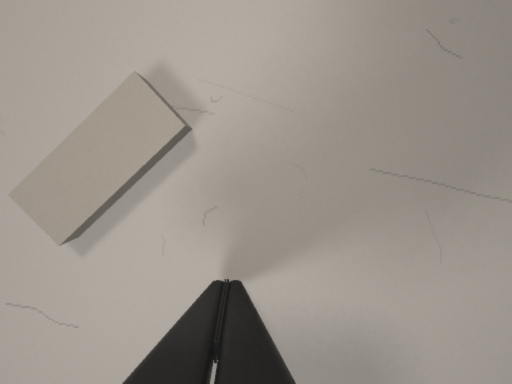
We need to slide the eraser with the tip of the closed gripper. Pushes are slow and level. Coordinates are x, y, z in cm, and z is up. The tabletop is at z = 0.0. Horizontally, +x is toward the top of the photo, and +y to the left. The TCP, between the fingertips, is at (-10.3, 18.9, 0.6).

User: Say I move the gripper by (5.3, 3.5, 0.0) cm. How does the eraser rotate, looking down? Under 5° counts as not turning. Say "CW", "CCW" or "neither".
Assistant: CCW

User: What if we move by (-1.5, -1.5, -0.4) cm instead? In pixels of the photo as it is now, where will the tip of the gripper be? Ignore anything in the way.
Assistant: (268, 322)

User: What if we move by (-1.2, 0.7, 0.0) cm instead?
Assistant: (206, 320)

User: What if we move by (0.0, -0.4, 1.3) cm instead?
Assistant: (236, 303)

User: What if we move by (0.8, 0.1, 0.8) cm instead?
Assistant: (223, 272)
